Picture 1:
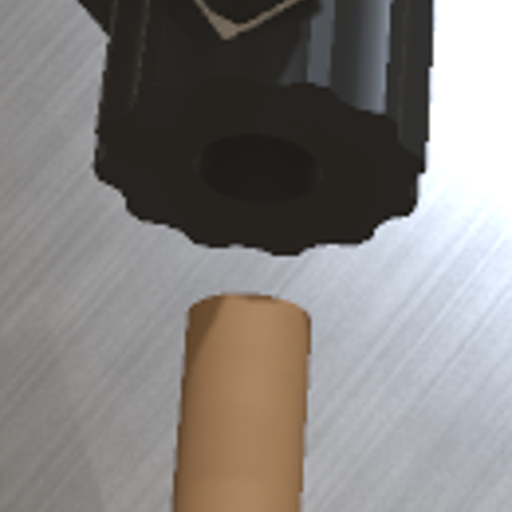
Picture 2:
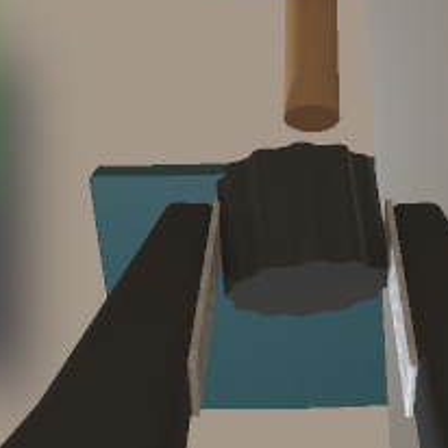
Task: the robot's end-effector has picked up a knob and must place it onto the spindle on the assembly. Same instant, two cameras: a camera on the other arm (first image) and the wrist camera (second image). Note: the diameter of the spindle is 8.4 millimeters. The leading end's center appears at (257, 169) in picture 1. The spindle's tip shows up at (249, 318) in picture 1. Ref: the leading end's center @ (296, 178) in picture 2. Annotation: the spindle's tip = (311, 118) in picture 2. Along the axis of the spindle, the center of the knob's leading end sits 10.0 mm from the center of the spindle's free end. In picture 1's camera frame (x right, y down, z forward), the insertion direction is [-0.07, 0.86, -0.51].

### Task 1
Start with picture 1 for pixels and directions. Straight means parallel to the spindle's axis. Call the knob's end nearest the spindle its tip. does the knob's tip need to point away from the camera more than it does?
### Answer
yes

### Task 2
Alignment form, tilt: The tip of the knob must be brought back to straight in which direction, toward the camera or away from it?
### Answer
The tip must be brought back 6° away from the camera.

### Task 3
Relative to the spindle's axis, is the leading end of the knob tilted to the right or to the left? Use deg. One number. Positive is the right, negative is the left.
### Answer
-1

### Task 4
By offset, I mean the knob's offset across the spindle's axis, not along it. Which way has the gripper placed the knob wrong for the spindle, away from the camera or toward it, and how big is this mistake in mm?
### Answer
Toward the camera, 2.3 mm.

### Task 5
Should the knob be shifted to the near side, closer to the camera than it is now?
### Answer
No
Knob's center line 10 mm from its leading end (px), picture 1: (269, 49)
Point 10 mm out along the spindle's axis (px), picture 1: (259, 184)
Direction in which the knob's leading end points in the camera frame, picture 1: [-0.09, 0.80, -0.59]
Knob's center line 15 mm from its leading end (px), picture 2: (307, 274)
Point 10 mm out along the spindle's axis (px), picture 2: (312, 178)
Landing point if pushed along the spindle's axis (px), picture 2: (296, 119)
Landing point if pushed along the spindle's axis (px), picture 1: (248, 304)
